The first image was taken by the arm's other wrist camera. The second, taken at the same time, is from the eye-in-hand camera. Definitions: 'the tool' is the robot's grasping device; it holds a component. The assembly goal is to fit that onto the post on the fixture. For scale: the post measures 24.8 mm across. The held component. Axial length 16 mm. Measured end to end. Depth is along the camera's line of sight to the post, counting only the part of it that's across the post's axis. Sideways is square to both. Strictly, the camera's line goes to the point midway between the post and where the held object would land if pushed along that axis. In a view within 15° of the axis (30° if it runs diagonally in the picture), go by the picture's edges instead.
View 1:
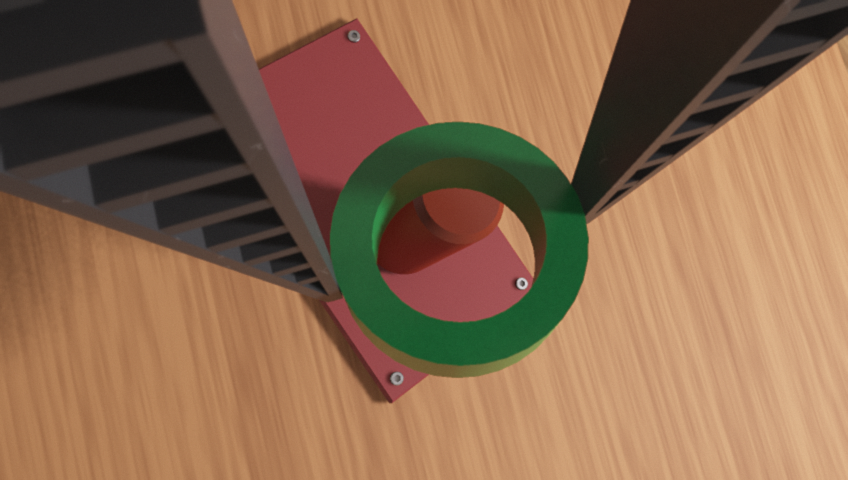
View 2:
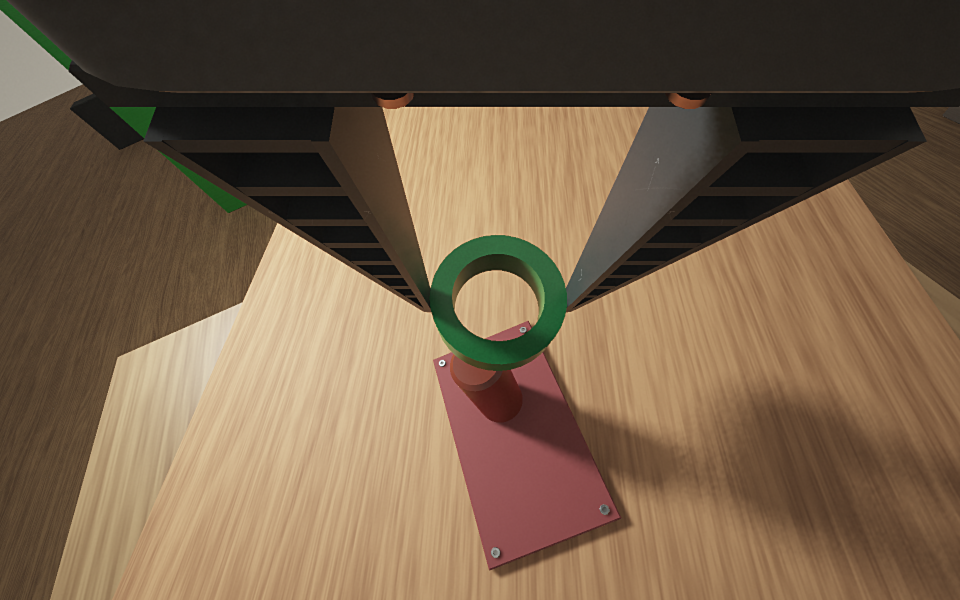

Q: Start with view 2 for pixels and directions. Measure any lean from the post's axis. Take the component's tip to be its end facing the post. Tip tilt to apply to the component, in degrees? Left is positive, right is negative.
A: -7°
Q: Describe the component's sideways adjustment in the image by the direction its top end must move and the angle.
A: Left, 7°
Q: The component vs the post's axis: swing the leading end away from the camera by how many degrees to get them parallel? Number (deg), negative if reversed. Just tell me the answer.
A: -17
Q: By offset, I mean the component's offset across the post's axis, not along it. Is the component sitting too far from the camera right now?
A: Yes
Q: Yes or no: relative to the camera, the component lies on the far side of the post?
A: Yes
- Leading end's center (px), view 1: x=455, y=260
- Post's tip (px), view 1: x=461, y=194
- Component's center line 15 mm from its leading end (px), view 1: x=459, y=237
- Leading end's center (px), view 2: x=496, y=308
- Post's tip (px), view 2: x=475, y=361
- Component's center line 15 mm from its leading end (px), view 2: x=498, y=296
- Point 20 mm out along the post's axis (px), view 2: x=462, y=342
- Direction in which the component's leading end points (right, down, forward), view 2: [0.00, 0.33, 0.94]
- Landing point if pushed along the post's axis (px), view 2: x=503, y=325
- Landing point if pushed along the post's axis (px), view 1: x=435, y=270
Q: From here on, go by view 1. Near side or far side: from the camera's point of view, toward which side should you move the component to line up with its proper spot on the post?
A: Far side
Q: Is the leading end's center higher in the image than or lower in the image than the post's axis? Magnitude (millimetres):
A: Lower, 13 mm
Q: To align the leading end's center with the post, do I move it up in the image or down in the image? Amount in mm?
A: Up, 13 mm
